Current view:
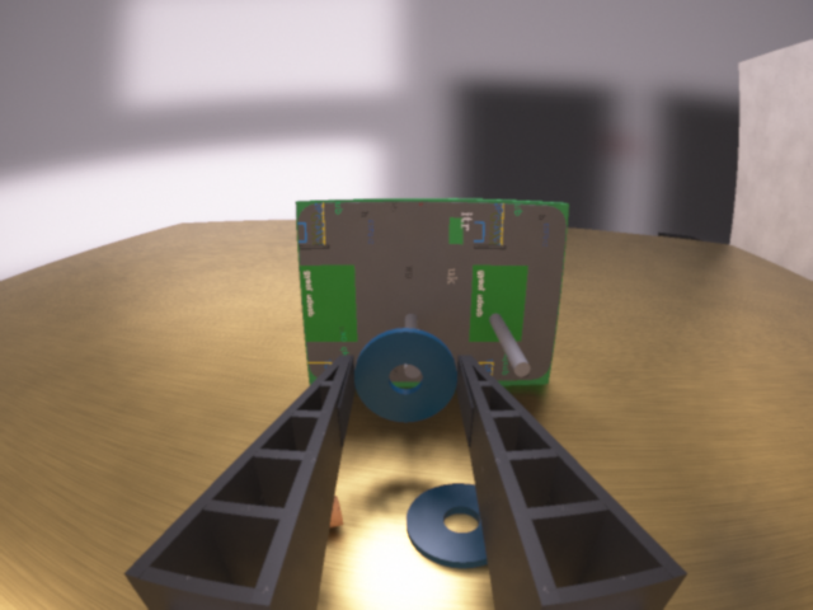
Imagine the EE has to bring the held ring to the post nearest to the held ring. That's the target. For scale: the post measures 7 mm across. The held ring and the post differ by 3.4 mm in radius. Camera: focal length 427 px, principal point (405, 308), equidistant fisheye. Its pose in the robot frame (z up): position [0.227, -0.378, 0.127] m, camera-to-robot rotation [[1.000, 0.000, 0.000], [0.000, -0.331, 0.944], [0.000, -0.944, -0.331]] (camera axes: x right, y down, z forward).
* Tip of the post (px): (412, 371)
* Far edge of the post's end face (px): (412, 378)
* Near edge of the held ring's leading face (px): (404, 327)
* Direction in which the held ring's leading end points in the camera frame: [0.00, -0.33, 0.94]
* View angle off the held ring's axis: 28°
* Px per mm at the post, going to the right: 2.4
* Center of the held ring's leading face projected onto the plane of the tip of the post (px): (405, 371)
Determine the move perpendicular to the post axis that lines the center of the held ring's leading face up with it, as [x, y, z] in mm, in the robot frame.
[3.0, 0.0, 0.1]
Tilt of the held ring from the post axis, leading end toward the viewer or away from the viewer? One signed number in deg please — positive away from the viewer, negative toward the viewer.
0
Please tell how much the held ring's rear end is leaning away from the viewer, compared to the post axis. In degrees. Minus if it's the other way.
0
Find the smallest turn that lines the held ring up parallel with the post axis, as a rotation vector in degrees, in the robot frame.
[0, 0, 0]
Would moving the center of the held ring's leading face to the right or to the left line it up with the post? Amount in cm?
Right, 0.30 cm
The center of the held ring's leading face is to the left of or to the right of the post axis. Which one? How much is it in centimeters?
Left, 0.30 cm
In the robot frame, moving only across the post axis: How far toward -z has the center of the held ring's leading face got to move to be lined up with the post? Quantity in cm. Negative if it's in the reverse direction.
-0.01
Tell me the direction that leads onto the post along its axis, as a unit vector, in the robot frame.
[0.00, 1.00, 0.00]
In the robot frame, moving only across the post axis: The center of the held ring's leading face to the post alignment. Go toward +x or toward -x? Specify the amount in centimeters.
+x, 0.30 cm
